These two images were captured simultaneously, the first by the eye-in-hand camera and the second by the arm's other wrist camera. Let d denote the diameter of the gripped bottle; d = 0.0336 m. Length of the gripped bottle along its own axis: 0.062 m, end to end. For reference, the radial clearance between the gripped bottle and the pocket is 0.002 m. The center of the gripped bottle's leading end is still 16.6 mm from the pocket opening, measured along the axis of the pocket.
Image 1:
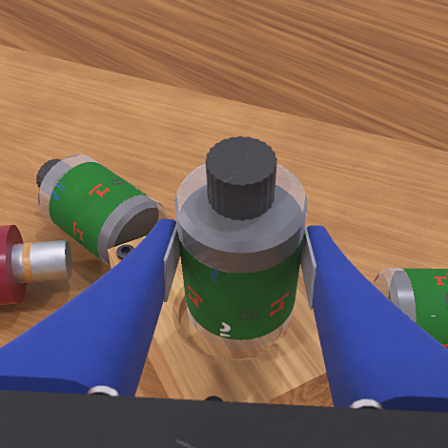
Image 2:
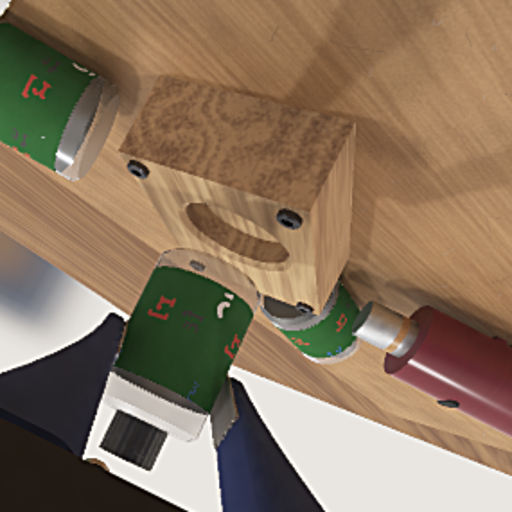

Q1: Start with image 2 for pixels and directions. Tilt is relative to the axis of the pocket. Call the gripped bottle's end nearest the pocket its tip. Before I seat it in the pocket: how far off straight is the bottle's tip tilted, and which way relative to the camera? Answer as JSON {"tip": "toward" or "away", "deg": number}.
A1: {"tip": "away", "deg": 5.0}
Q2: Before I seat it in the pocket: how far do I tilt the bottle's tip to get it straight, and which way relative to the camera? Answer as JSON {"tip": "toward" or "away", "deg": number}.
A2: {"tip": "toward", "deg": 5.0}
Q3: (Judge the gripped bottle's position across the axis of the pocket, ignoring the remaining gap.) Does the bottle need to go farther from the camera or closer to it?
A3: Farther from the camera, by 11.0 mm.
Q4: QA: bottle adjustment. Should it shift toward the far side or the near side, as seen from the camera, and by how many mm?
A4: Far side, 11.0 mm
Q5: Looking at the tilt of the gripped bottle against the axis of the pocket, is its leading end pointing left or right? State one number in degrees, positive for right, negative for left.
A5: -2.2
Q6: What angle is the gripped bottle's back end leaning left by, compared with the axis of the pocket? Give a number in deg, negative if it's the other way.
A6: -2.2
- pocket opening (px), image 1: [232, 309]
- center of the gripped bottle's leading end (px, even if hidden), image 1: [240, 304]
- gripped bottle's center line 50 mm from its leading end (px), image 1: [241, 194]
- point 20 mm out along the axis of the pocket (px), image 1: [233, 271]
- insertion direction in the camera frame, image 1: [-0.01, 0.71, 0.70]
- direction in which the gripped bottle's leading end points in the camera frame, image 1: [0.01, 0.65, 0.76]
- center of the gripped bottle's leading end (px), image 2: [212, 274]
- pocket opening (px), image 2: [233, 239]
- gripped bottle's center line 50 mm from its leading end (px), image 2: [142, 422]
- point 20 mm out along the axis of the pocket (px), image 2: [206, 292]
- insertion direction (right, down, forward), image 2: [0.46, -0.88, 0.08]
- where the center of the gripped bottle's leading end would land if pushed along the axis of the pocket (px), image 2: [236, 227]
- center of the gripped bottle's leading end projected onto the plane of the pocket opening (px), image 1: [238, 335]
